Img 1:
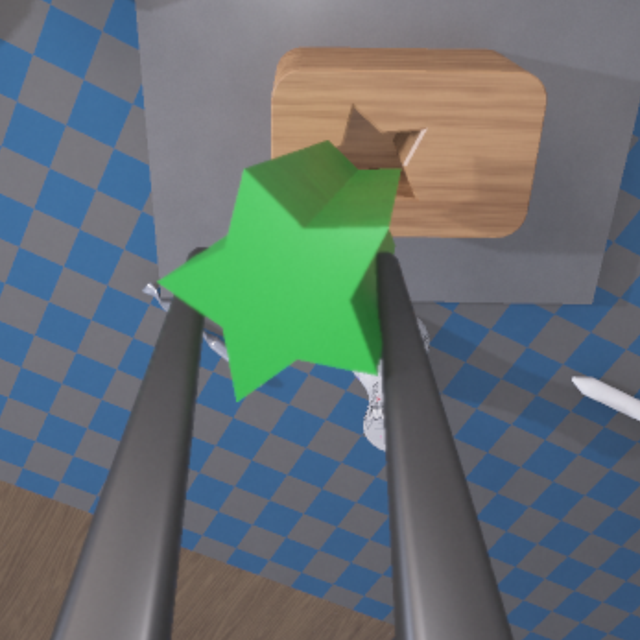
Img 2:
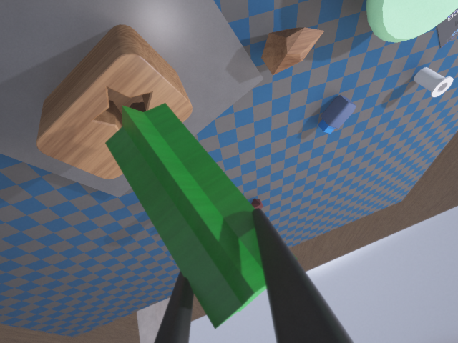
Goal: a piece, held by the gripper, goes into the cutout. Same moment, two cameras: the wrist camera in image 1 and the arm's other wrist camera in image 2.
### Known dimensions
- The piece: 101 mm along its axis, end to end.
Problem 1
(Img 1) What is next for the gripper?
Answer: Tilt the piece's back end 5.8° right and 16.1° to the far side, pivoting on its tip. Move the piece 10 mm right. Then push it straight in.

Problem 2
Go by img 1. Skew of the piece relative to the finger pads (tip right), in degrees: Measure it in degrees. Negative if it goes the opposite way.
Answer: 9.8
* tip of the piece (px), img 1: [344, 203]
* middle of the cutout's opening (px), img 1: [369, 165]
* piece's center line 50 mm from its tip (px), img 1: [322, 233]
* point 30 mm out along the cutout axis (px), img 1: [379, 198]
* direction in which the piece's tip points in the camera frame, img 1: [0.18, -0.19, 0.97]
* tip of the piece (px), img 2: [141, 129]
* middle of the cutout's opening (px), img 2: [128, 114]
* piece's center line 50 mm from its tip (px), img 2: [188, 194]
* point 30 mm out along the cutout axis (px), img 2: [133, 145]
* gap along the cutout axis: 27 mm
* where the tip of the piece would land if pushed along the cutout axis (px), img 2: [135, 101]
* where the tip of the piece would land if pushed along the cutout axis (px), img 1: [340, 173]

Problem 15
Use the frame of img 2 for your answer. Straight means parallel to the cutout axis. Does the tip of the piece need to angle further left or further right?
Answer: Further right

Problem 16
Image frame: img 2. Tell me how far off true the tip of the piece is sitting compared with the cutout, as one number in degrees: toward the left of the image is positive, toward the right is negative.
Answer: 16.5°
